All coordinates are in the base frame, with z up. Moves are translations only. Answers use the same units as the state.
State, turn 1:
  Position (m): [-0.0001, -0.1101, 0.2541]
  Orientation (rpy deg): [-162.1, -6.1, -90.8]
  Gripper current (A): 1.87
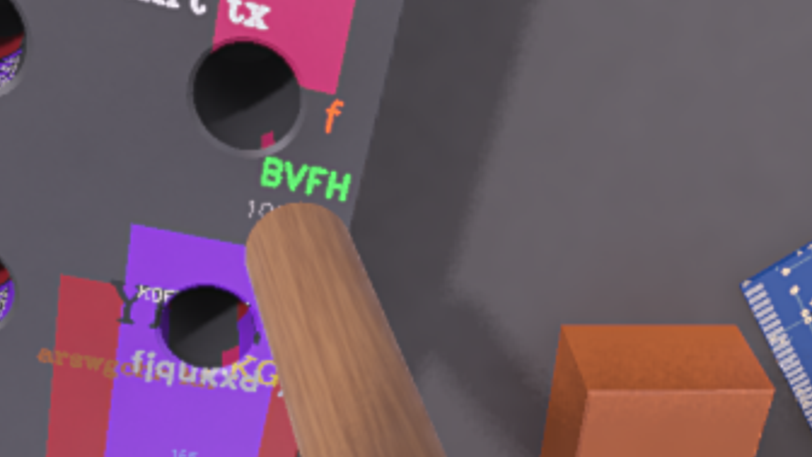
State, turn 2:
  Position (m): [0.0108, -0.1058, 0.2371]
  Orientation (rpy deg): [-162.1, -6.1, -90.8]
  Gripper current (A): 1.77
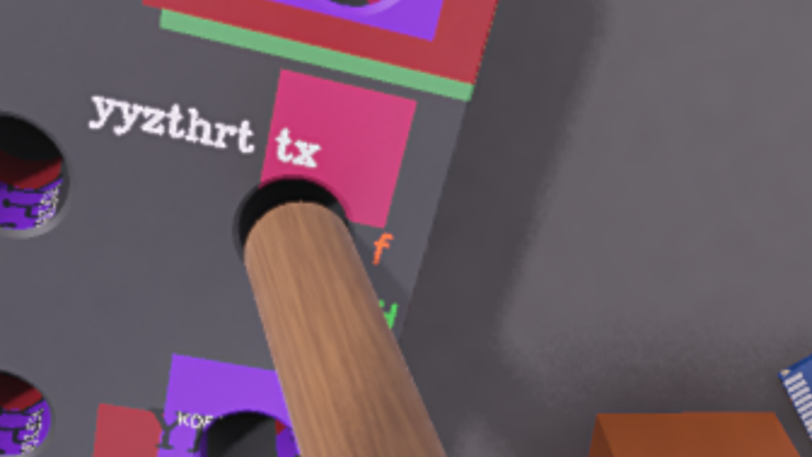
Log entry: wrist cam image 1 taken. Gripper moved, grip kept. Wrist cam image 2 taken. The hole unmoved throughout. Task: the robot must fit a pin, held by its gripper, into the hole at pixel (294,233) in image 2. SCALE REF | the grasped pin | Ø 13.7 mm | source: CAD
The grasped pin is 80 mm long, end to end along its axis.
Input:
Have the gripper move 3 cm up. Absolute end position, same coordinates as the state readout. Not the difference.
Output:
[0.0108, -0.1058, 0.2671]

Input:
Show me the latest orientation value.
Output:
[-162.1, -6.1, -90.8]

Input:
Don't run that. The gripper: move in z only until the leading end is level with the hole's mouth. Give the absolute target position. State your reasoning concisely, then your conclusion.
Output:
Now at [0.0108, -0.1058, 0.2371]
Move by [0.0000, 0.0000, -0.0021]
x: 0.0108 + 0.0000 = 0.0108
y: -0.1058 + 0.0000 = -0.1058
z: 0.2371 - 0.0021 = 0.2350
Final answer: [0.0108, -0.1058, 0.2350]

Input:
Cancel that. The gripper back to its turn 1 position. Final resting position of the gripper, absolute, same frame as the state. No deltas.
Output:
[-0.0001, -0.1101, 0.2541]
